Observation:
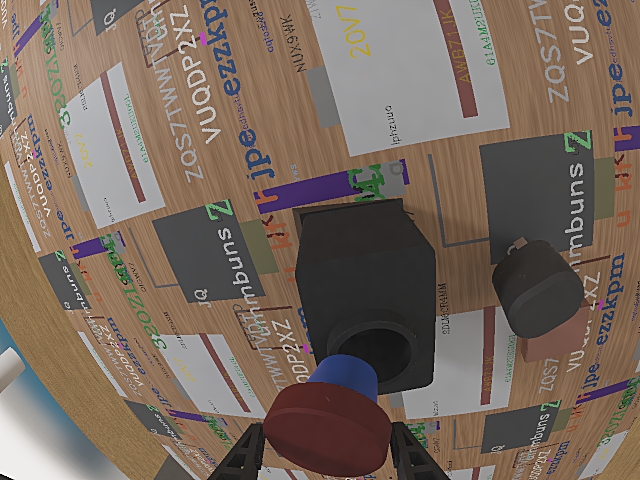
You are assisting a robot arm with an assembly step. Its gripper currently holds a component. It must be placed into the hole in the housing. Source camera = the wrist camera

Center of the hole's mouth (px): [374, 358]
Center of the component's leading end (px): [347, 376]
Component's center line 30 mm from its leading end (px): [324, 441]
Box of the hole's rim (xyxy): [335, 328, 411, 384]
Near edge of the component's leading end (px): [343, 354]
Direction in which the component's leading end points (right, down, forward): [0.29, -0.39, 0.87]
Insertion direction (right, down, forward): [0.01, -0.38, 0.93]
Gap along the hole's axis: 3 mm
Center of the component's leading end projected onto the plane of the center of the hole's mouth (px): [346, 370]
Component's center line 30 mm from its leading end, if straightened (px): [352, 442]
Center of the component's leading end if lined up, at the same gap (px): [375, 364]

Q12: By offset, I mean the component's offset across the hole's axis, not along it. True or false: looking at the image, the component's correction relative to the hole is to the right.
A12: True

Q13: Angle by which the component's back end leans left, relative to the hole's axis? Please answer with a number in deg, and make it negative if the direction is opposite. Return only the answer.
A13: +17

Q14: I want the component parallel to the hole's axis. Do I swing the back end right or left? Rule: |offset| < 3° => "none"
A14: Right

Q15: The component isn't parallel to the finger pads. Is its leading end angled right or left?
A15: Right

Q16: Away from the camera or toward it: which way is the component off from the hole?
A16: away
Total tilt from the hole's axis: 17°
